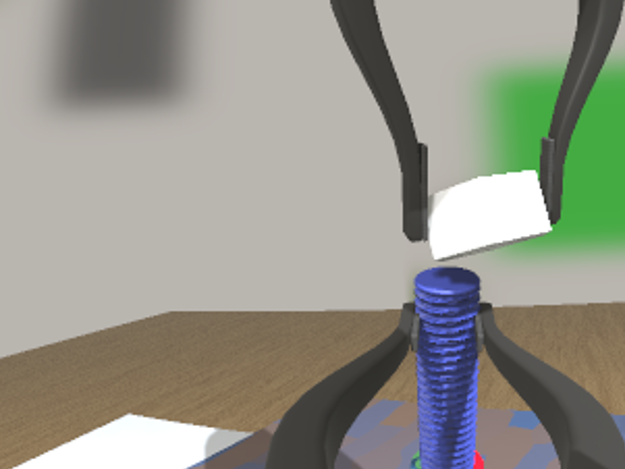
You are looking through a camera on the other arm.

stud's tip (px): x=447, y=278
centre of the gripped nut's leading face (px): x=492, y=247
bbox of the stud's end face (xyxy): [416, 266, 478, 290]
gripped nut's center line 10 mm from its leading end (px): x=483, y=213
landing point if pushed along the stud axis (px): x=491, y=279

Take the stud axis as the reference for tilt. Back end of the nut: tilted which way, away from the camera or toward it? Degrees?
Away from the camera, 22°

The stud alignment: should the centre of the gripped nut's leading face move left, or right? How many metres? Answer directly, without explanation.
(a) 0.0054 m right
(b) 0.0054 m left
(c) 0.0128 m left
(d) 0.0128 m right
c

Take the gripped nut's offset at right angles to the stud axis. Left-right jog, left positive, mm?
12.8 mm

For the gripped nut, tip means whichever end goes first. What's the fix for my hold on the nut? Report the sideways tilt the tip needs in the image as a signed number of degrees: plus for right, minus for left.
-15°

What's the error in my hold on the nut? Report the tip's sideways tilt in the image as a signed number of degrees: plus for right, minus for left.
15°
